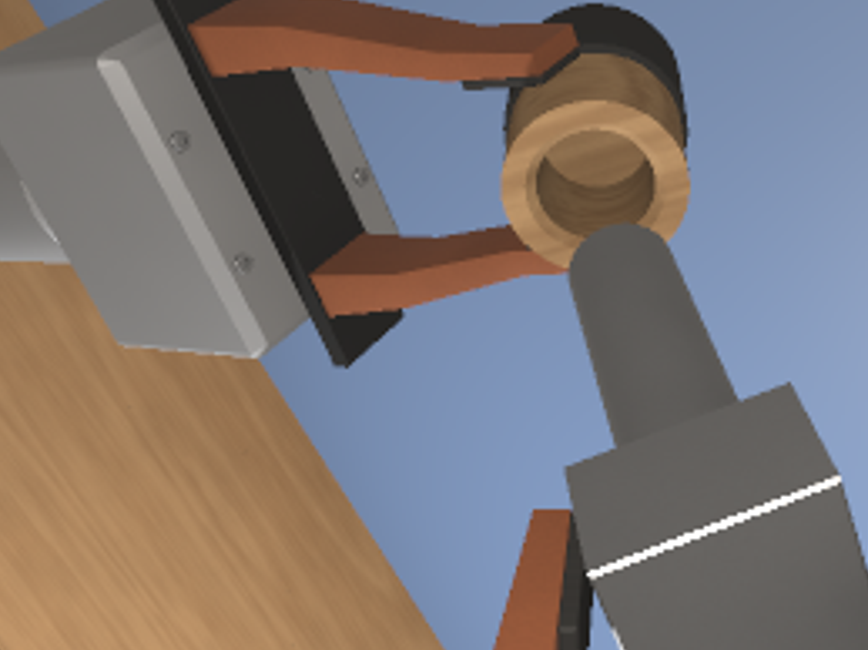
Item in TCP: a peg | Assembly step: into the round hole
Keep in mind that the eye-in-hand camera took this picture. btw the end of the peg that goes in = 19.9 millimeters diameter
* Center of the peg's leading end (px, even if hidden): (619, 267)
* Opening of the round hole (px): (595, 189)
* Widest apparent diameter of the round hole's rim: 120 px
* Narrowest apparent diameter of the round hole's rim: 108 px
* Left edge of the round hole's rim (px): (535, 189)
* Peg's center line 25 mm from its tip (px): (644, 333)
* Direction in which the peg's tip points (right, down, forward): [-0.24, -0.42, 0.87]
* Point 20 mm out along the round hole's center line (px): (595, 233)
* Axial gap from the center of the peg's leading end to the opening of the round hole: 20 mm
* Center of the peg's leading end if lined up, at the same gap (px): (595, 234)
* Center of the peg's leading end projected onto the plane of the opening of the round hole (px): (618, 220)

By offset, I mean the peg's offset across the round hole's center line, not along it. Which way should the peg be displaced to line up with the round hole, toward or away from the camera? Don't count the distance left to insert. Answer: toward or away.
toward

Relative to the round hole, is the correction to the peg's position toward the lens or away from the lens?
Toward the lens

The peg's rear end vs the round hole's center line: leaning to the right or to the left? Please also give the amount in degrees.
9 degrees right

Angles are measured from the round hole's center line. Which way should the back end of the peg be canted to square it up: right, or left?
It should be canted left.

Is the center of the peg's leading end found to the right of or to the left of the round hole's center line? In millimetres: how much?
4 mm right

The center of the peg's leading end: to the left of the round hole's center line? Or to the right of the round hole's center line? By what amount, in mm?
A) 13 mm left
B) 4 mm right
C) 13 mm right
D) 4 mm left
B
